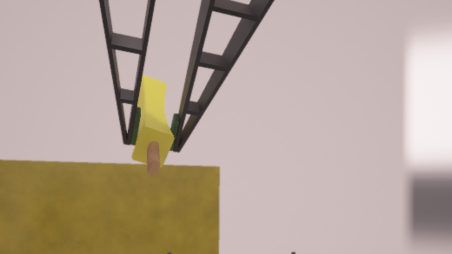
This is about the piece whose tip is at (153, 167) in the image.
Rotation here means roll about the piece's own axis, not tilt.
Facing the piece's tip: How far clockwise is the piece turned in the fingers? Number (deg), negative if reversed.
10

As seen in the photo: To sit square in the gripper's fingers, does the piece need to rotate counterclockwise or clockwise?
counterclockwise

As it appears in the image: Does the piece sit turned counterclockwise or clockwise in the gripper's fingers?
clockwise
